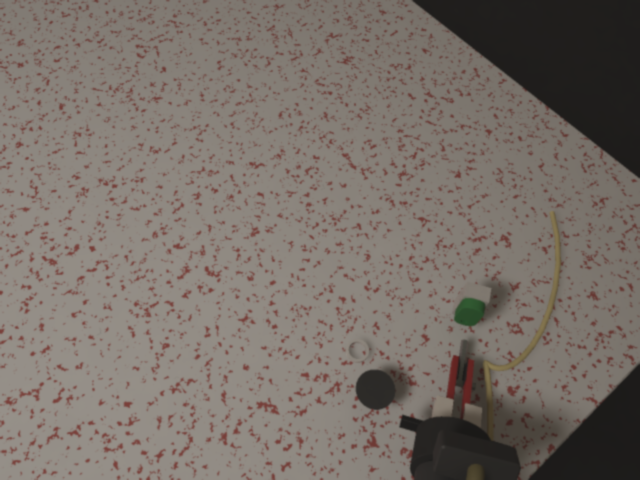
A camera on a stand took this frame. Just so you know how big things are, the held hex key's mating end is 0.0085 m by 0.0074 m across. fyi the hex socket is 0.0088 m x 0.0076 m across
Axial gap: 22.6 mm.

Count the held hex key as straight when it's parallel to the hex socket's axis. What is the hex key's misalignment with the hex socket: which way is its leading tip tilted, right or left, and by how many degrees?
Left, 2.1 degrees
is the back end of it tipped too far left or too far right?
right
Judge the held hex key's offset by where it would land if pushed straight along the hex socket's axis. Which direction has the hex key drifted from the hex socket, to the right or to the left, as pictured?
It has drifted to the right.
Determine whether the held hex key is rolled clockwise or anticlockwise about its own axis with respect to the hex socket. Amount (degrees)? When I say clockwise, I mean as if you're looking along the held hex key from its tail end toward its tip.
Hard to tell from this view: probably between 15.0 degrees clockwise and 45.0 degrees anticlockwise. I'd look again from closer, or from another side.
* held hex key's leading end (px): (464,340)
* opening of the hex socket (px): (464,321)
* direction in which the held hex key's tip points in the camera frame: [0.26, -0.84, 0.48]
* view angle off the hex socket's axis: 66.5 degrees
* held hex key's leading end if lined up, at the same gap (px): (461,339)
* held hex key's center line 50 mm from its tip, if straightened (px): (457,382)
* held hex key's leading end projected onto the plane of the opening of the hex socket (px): (468,322)
